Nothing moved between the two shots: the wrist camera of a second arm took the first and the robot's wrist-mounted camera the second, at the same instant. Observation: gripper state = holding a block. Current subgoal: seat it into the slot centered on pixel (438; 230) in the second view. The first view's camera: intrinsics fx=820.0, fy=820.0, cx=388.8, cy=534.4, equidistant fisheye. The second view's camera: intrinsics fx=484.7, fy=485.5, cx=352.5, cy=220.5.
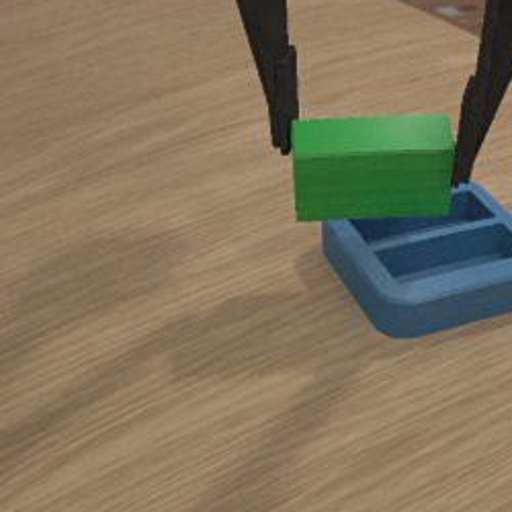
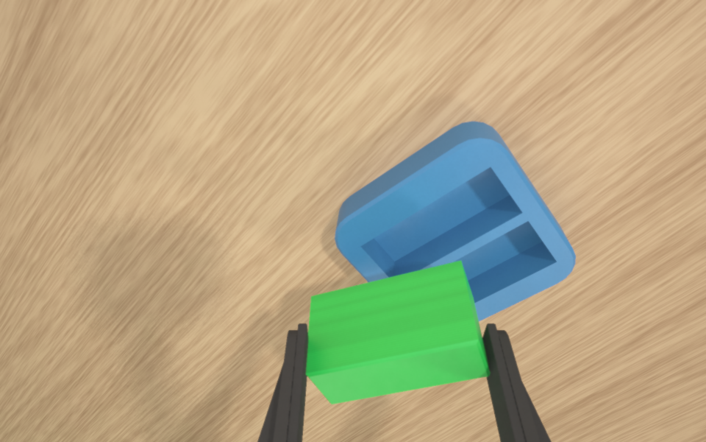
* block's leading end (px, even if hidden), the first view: (369, 200)
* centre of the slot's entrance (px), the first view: (421, 215)
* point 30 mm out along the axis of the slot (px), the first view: (427, 133)
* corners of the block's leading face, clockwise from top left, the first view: (296, 186), (437, 180), (444, 215), (298, 222)
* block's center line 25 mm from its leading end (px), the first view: (372, 136)
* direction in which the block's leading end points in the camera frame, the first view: [-0.04, 0.39, 0.92]
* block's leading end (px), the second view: (392, 294)
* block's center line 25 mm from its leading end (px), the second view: (397, 372)
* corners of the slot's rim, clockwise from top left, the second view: (360, 246), (490, 166), (522, 212), (394, 284)
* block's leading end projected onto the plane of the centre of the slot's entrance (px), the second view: (392, 268)
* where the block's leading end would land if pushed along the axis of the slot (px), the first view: (369, 234)

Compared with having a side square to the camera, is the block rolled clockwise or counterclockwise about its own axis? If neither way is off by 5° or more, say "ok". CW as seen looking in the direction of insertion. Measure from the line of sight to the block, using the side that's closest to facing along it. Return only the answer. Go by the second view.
counterclockwise

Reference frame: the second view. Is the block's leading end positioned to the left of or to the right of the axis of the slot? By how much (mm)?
left, 15.0 mm

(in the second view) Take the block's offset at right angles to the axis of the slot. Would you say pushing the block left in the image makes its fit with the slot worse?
Yes

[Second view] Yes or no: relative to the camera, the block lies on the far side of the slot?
Yes

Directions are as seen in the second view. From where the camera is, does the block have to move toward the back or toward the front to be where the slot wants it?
front

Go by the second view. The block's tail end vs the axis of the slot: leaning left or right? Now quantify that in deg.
right, 2.3°

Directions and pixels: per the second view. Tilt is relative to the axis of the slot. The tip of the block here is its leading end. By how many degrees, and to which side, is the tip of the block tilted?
2.3° to the left

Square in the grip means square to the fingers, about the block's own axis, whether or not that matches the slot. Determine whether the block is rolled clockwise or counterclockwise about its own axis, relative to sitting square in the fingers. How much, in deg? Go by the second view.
counterclockwise, 20.4°

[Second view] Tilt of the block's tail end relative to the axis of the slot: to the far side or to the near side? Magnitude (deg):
far side, 11.9°

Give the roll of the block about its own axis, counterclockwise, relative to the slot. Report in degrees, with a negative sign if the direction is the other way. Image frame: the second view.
-18.3

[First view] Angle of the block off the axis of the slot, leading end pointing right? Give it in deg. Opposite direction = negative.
-1.3

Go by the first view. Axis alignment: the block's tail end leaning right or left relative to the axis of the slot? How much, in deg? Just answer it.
right, 1.3°
